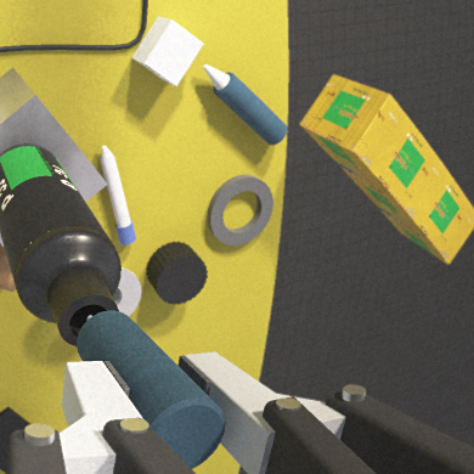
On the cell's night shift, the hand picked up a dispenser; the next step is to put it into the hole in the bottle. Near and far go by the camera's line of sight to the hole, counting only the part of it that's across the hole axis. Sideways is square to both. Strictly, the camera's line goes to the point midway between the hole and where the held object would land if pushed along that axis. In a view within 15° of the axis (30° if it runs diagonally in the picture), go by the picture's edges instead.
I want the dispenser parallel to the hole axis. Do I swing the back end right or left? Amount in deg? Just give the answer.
5.8° left

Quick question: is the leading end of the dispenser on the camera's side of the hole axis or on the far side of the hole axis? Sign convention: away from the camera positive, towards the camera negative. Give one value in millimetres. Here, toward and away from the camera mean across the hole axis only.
-1.1

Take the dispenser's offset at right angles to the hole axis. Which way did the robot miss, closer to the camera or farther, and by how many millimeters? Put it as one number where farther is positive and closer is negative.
-1.1 mm

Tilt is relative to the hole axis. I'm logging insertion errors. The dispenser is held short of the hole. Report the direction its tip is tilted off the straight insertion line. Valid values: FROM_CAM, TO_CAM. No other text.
FROM_CAM

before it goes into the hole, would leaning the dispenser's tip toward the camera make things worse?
no

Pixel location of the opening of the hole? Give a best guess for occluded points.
(89, 321)

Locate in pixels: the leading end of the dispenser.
(90, 319)

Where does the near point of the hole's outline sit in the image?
(82, 307)

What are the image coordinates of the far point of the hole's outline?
(95, 336)

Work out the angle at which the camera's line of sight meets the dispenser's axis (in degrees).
24.8

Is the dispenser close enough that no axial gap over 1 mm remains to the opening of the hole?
Yes

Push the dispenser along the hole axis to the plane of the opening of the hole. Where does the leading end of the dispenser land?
(89, 318)

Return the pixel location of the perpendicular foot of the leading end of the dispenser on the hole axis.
(89, 322)

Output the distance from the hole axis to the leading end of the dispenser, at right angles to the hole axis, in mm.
1.2
